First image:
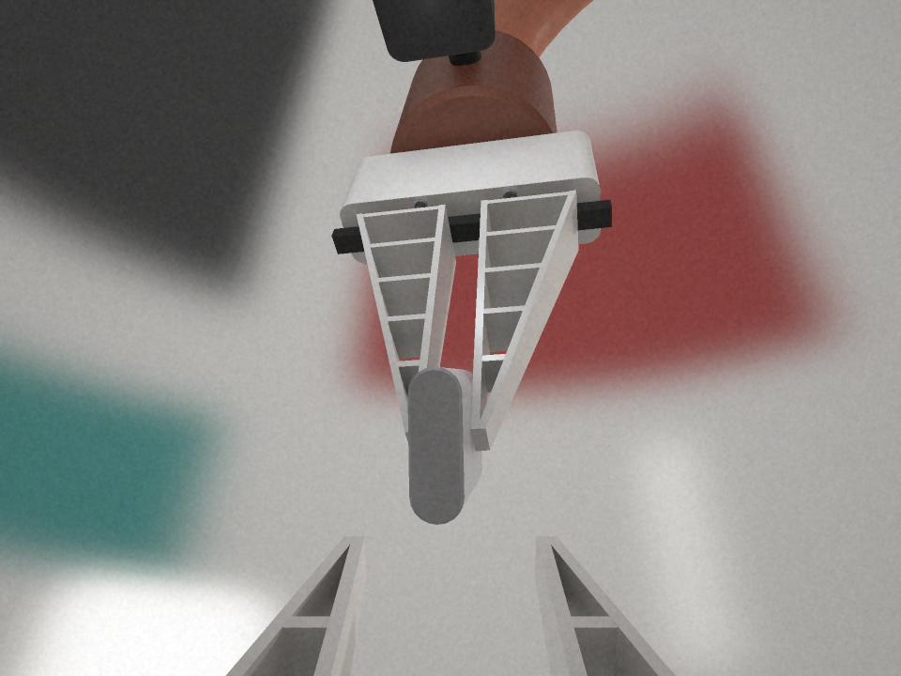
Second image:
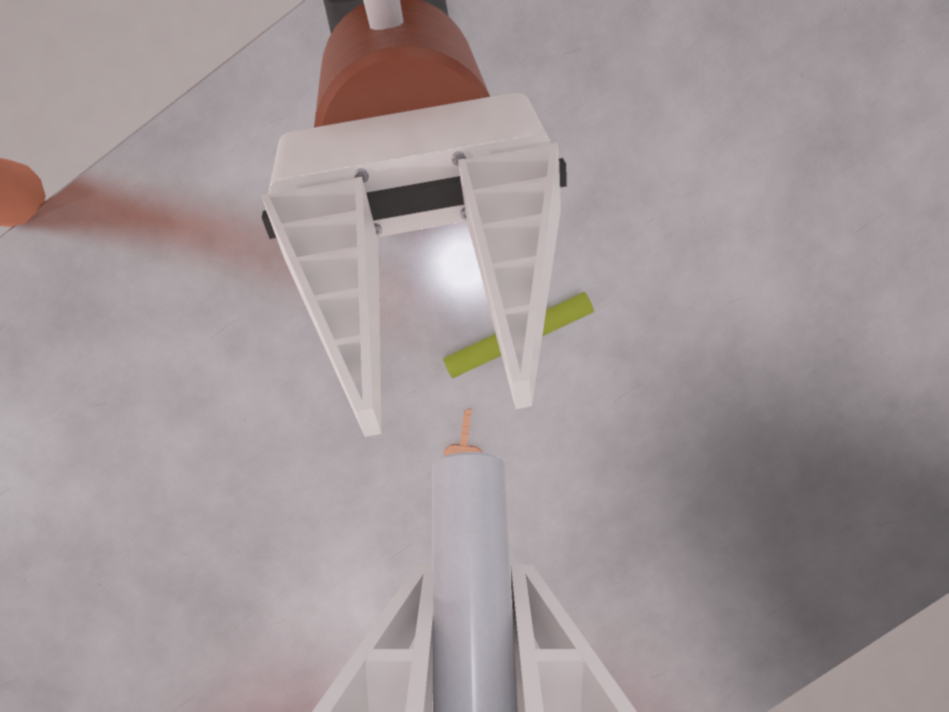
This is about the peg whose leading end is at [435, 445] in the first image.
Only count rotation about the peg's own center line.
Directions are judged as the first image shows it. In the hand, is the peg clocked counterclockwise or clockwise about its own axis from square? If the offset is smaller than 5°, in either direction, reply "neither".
neither
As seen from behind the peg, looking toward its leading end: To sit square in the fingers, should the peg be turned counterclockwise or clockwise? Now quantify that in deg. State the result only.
clockwise, 2.5°
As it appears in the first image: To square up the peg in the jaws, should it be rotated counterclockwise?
yes
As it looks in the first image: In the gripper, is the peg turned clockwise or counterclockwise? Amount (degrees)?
clockwise, 2.5°
